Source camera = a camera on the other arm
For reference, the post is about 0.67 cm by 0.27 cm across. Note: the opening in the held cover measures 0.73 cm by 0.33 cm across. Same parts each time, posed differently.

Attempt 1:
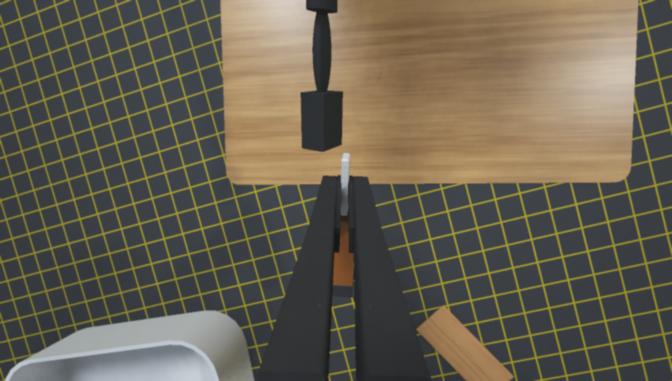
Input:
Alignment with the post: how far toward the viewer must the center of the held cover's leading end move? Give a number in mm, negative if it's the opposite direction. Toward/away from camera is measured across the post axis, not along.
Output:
1.6

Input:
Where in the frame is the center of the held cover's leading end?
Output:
(322, 146)

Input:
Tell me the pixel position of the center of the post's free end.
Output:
(345, 155)

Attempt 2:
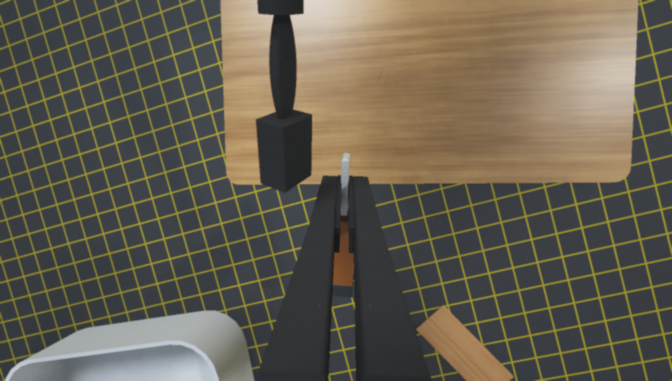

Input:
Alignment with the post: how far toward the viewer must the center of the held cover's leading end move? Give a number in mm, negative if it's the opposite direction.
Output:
-24.6

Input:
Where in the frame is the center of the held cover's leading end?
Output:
(286, 179)

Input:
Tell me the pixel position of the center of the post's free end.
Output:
(345, 155)

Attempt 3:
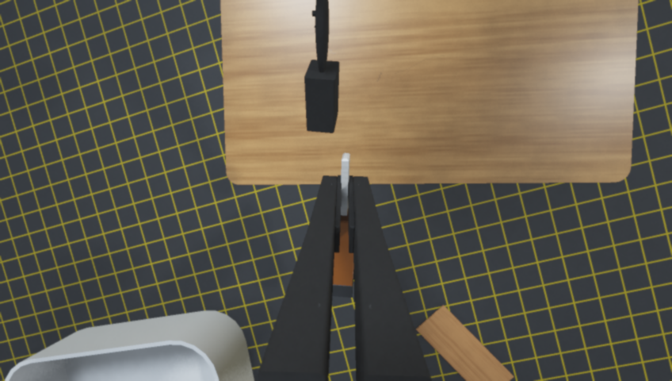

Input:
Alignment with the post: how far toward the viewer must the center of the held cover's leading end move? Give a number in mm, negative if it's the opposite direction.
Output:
2.2

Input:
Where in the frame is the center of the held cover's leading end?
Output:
(322, 122)

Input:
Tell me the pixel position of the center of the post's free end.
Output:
(345, 155)

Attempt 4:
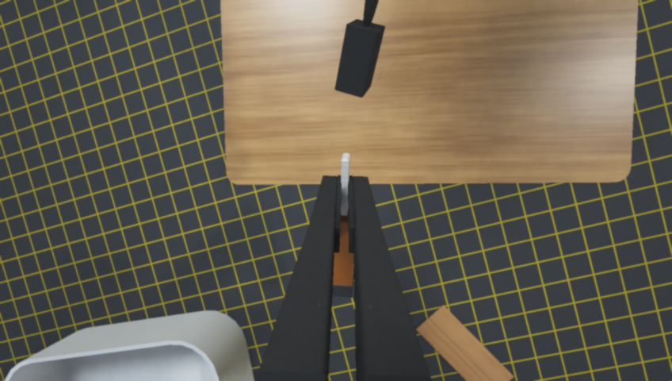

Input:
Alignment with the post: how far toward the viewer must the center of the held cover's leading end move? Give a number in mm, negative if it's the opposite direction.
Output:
-0.1

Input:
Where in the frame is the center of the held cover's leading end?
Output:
(353, 88)

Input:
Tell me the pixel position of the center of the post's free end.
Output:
(345, 155)

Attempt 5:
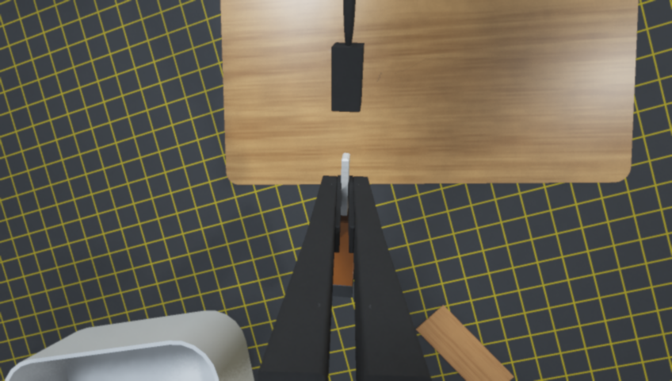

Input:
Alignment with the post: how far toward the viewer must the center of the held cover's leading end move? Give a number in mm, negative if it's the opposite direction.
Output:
0.0

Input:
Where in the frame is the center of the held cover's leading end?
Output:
(347, 106)

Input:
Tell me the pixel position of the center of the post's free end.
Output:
(345, 155)

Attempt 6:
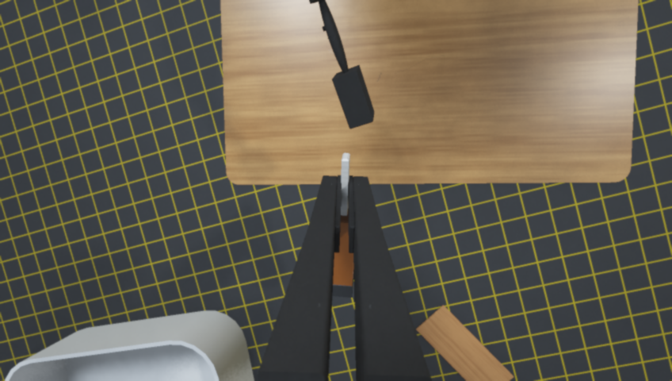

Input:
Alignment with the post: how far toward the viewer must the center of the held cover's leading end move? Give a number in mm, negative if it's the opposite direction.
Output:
15.8

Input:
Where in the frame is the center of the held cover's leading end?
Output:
(362, 120)

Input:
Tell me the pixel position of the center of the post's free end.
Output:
(345, 155)
